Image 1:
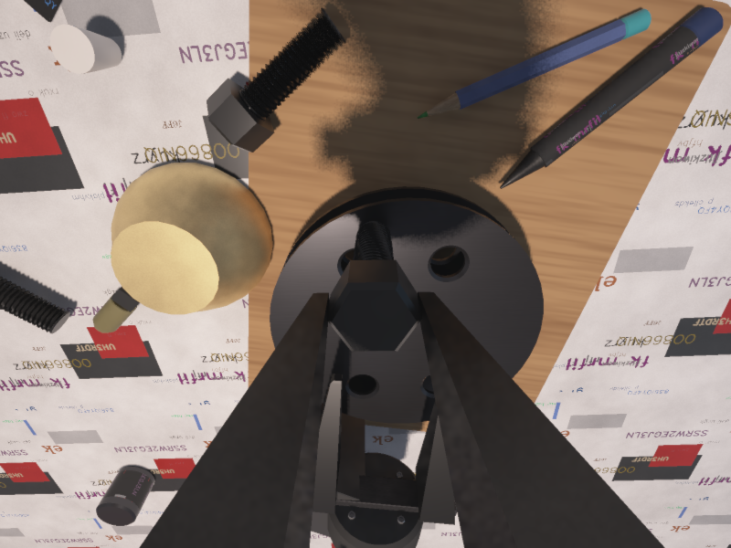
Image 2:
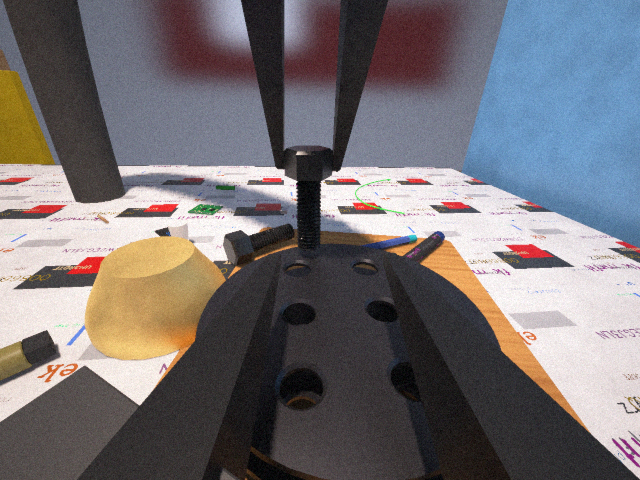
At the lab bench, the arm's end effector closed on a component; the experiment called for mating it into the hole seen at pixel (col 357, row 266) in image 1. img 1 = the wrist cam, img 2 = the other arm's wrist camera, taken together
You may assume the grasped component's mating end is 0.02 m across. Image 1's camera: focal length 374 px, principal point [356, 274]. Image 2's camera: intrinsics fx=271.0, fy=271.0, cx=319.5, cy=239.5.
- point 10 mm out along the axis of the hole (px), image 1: [357, 274]
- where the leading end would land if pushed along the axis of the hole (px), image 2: [308, 253]
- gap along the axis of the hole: 7.7 mm
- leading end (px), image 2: [309, 246]
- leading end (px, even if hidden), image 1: [373, 237]
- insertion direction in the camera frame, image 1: [0.02, -0.48, 0.88]
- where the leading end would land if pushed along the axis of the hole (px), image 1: [373, 231]
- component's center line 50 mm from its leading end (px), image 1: [373, 281]
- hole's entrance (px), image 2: [298, 268]

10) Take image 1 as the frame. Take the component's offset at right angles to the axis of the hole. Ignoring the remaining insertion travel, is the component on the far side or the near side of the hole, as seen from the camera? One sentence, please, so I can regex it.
It is on the near side.
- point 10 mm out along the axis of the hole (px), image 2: [298, 257]

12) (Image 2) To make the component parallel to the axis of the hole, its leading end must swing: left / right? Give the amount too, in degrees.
left, 1.2 degrees

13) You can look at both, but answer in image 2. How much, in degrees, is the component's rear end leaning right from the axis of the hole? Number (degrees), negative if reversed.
-1.2

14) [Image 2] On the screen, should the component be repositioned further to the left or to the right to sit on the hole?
It should be repositioned further to the left.

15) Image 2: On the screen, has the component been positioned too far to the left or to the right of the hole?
It has been positioned too far to the right.
